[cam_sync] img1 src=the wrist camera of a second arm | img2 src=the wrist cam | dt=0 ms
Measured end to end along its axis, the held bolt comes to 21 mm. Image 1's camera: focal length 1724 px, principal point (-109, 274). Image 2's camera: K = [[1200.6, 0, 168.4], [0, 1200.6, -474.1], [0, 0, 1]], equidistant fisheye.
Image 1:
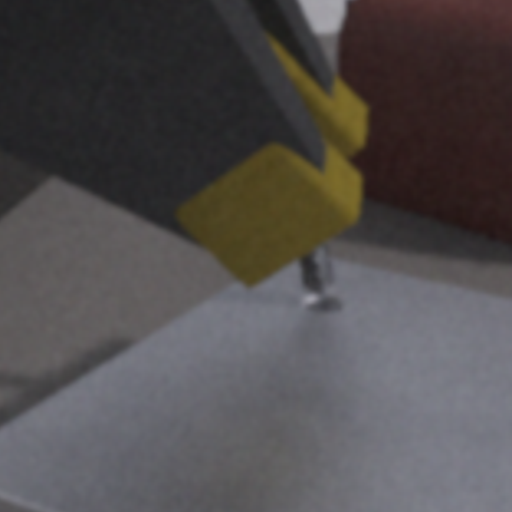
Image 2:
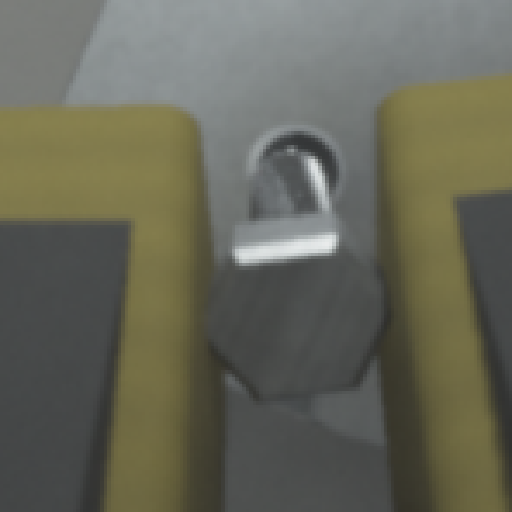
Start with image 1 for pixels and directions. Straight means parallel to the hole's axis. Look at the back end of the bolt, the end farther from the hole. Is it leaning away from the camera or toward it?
Toward it

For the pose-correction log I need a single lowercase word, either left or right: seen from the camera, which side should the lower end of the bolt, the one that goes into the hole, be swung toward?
left
